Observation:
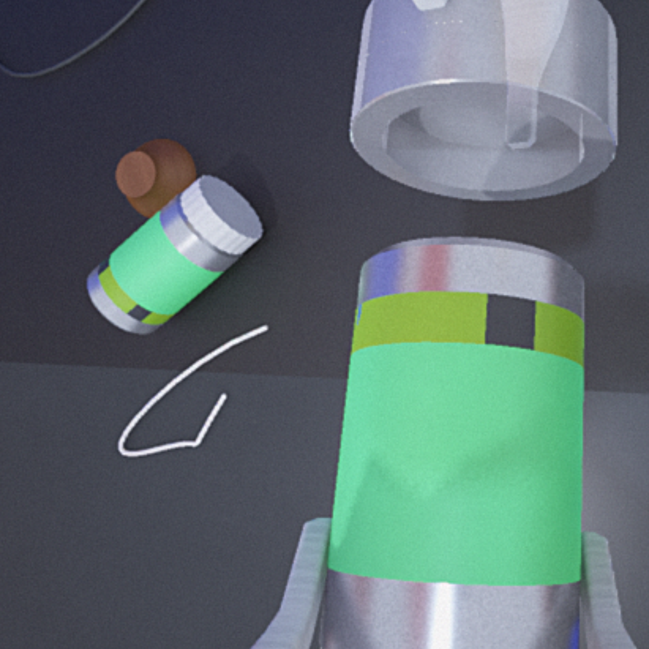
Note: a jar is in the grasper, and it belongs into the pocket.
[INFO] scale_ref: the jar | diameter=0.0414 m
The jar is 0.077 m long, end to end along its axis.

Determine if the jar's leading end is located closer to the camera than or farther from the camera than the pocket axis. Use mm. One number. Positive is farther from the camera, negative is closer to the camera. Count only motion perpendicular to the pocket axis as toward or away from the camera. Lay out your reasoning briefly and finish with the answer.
Leading end at (473, 270), pocket at (483, 150)
Gap along the axis ≈ 29.9 mm
Pushed straight in, it lands at (482, 128)
Its miss has a component of 22.3 px closer to the camera
Scale that way ≈ 2.2 px/mm
Offset = 22.3 / 2.2 = 10.1 mm
Answer: -10.1
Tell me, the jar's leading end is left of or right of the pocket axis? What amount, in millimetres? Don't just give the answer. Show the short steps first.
Leading end at (473, 270), pocket at (483, 150)
Gap along the axis ≈ 29.9 mm
Pushed straight in, it lands at (482, 128)
Its miss has a component of 1.8 px left
Scale that way ≈ 4.83 px/mm
Offset = 1.8 / 4.83 = 0.4 mm
Answer: Left, 0.4 mm
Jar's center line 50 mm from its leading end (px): (455, 556)
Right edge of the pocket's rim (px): (582, 157)
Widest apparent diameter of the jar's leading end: 199 px
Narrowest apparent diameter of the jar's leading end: 58 px
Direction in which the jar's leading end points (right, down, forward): [0.05, -0.95, 0.31]
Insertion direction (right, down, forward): [0.05, -0.95, 0.31]
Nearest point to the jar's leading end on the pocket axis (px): (474, 285)
